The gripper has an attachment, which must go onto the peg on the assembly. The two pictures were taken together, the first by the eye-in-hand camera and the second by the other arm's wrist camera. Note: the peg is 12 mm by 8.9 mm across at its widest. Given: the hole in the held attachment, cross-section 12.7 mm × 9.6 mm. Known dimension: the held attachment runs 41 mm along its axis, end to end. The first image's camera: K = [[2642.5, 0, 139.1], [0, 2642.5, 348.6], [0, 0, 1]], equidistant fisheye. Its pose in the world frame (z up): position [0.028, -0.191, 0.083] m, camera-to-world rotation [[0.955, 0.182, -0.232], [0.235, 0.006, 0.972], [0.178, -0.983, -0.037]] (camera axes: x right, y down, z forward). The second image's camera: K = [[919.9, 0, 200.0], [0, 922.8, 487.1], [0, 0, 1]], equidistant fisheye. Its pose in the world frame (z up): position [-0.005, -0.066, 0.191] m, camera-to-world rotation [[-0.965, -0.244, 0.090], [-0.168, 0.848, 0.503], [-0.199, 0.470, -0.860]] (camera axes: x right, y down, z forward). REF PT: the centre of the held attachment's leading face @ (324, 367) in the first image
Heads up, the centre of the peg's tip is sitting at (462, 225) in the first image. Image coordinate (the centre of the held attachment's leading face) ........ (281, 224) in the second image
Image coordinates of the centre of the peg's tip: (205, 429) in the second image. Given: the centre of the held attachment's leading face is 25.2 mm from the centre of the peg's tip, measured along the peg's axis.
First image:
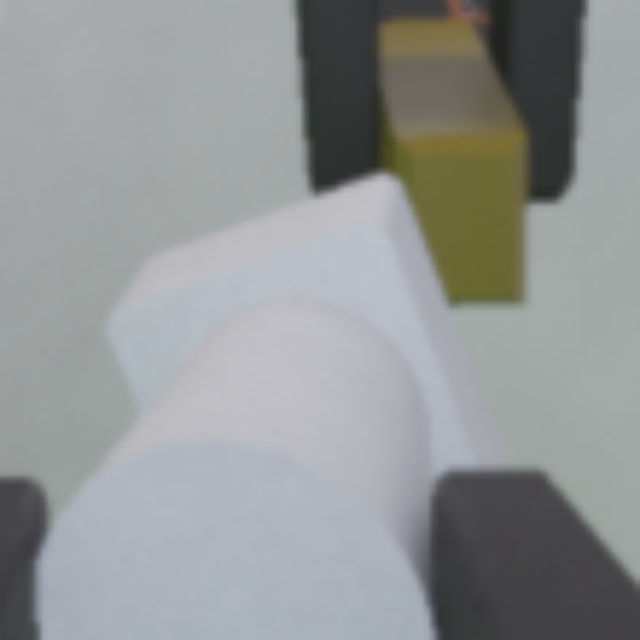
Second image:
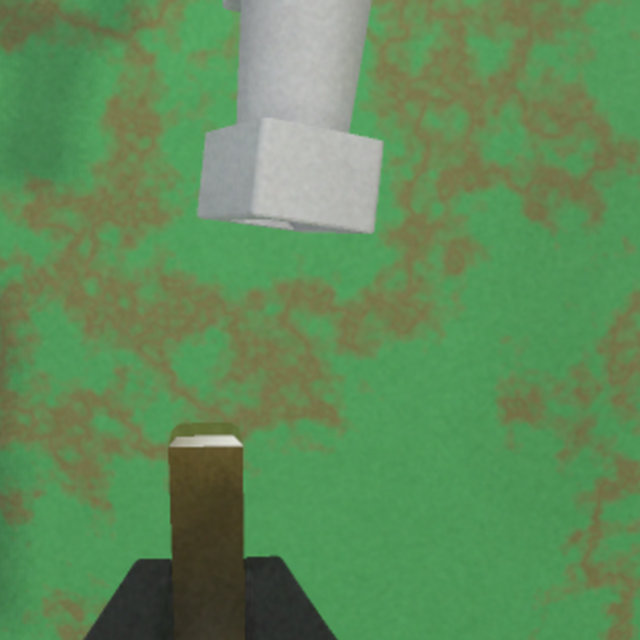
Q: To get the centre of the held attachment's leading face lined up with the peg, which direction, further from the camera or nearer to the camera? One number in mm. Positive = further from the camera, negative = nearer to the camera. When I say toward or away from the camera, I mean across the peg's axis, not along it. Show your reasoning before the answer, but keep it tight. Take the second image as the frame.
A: The second image: leading end at (281, 224), peg at (205, 429)
The first image: leading end at (324, 367), peg at (462, 225)
Let g be the gap along the axis, d the offset away from the second image's camera, and s the offset to the right in the second image
s ≈ 10.0 mm
In the second image it looks 25.1 mm out along the axis: 0.99 g + 0.17 d - 0.01 s = 25.1
In the first image it looks 5.3 mm out along the axis: 0.26 g + 0.91 d - 0.34 s = 5.3
Solving: g = 25.0 mm, d = 2.4 mm
So: -2.4
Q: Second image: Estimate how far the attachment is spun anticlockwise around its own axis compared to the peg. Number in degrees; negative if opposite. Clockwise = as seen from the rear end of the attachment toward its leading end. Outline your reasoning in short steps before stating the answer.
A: Across its leading end, its midline runs from (221, 216) to (338, 233)
Matched to the peg, that would run from (216, 217) to (346, 233)
So it's rolled about 21° anticlockwise
So: 21
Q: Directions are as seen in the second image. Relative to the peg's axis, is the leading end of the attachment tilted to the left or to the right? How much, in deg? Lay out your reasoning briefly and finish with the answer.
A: Leading end at (281, 224)
20 mm back along its center line: (298, 69)
If it were straight, that would be at (277, 68)
The difference has a component of 20.9 px to the right
At about 8.03 px/mm, that's 20.9 / 8.03 = 2.6 mm
Its rear end leans asin(2.6 / 20) = 7° that way, so its leading end points to the left
So: 7° left
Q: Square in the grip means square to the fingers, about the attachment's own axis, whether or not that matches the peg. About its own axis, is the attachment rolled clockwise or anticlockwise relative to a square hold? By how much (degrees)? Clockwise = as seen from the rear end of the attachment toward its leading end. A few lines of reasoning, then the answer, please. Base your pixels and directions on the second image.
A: Across its leading end, its midline runs from (221, 216) to (338, 233)
Square in the fingers, that would run from (216, 217) to (346, 233)
So it's rolled about 21° anticlockwise
So: 21° anticlockwise
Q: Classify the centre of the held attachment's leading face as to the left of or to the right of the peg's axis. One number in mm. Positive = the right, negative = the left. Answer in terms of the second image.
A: 10.0
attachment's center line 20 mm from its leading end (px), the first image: (286, 482)
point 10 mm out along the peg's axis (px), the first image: (475, 263)
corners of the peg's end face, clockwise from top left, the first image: (411, 154), (512, 152), (511, 295), (412, 297)
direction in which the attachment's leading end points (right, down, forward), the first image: [0.16, -0.29, 0.94]
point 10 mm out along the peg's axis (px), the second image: (203, 348)
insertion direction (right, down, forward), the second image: [0.02, 0.97, 0.23]
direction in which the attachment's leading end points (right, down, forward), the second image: [-0.11, 0.97, 0.23]
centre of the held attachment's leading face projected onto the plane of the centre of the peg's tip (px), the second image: (284, 424)
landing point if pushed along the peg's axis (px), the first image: (312, 256)
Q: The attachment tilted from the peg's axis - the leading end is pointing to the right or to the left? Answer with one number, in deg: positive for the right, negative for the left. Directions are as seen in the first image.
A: 7
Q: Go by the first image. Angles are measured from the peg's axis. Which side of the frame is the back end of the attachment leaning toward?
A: Left
